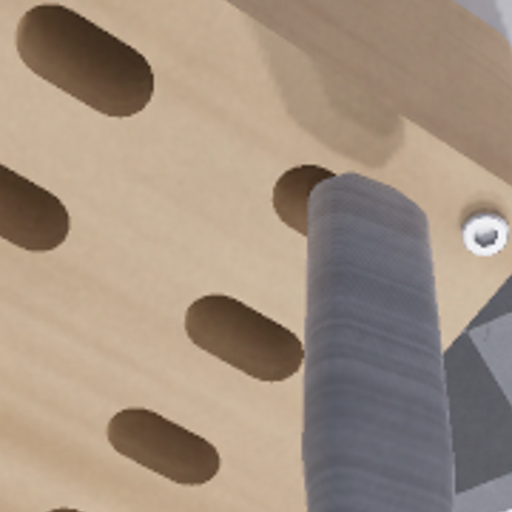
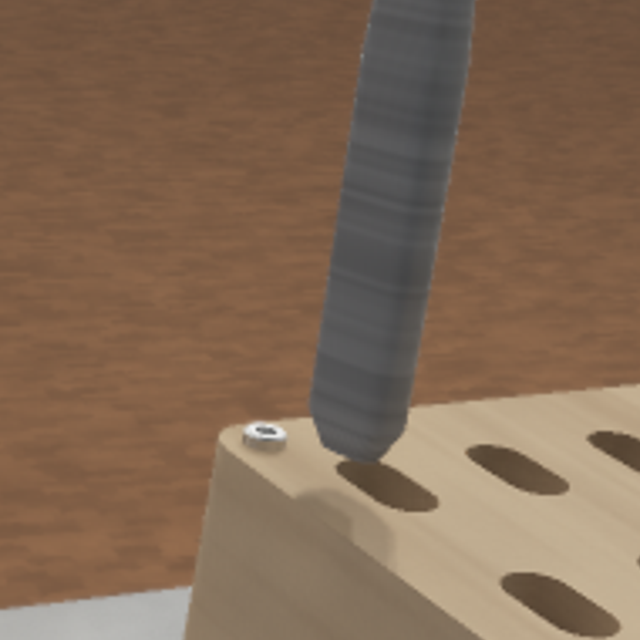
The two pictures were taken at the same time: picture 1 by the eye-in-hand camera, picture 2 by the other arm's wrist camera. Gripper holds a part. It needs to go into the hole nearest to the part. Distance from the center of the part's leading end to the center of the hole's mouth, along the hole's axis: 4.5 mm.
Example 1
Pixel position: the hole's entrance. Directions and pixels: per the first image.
(336, 215)

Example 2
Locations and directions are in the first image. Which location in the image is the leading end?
(368, 194)

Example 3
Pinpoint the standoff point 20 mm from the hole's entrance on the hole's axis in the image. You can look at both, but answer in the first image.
(324, 318)

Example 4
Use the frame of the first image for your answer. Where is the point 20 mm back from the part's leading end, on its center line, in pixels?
(372, 308)

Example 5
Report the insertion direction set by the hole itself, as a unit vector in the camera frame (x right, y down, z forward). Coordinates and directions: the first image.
[0.05, -0.61, 0.79]

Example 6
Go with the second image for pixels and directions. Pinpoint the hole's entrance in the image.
(386, 485)

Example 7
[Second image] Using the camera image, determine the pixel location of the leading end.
(350, 452)

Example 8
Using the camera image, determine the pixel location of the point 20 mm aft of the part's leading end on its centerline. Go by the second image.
(379, 273)

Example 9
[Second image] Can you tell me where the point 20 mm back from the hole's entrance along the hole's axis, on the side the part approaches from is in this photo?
(424, 314)

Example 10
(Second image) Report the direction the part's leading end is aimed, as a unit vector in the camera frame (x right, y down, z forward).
[-0.07, 0.90, 0.43]

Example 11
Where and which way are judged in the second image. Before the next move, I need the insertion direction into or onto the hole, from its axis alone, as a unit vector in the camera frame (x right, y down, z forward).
[-0.10, 0.87, 0.49]

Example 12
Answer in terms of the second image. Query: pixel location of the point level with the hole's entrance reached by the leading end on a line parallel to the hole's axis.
(342, 489)

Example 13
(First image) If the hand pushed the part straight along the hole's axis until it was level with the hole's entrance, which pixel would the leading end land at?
(369, 174)

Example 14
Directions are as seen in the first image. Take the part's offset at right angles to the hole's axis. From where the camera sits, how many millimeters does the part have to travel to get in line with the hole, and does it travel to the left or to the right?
3 mm, to the left

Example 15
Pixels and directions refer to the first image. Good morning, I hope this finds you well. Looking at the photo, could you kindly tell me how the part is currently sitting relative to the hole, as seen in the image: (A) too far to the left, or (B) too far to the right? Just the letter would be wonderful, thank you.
B

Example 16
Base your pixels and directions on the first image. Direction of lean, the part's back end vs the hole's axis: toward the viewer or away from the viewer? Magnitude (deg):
2° away

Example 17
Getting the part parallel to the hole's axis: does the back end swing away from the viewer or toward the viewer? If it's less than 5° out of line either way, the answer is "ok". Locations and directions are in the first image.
ok

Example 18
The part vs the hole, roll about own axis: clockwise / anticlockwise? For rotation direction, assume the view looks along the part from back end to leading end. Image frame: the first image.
Anticlockwise

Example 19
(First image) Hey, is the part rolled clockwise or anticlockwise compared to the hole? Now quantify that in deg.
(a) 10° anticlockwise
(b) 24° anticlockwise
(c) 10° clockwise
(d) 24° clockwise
a

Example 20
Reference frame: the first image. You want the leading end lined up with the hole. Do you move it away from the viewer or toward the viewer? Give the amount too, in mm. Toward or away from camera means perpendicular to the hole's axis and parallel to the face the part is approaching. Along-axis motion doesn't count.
5 mm away

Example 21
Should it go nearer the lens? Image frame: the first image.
No

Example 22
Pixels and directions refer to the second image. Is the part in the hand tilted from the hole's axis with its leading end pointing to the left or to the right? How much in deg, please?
3° right

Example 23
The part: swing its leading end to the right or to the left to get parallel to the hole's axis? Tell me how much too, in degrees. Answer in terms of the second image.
3° left
